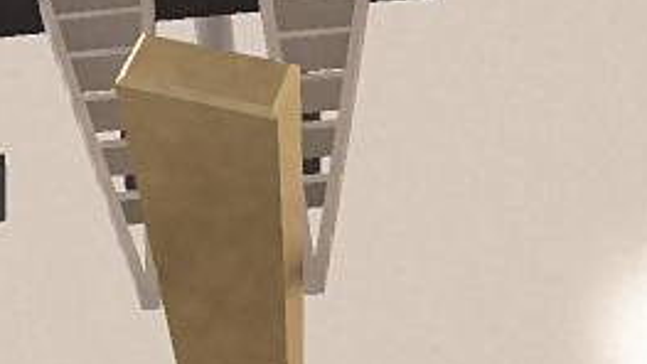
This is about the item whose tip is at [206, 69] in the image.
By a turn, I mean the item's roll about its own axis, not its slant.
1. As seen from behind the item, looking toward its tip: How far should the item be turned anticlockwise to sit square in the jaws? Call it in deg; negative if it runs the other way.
-24
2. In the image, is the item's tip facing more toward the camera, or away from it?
Toward
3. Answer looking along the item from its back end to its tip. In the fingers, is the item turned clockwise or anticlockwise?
Anticlockwise
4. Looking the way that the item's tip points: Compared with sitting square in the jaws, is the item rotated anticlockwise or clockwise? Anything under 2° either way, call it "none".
Anticlockwise
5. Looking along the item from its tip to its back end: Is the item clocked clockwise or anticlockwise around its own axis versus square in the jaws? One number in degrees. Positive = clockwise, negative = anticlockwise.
+24
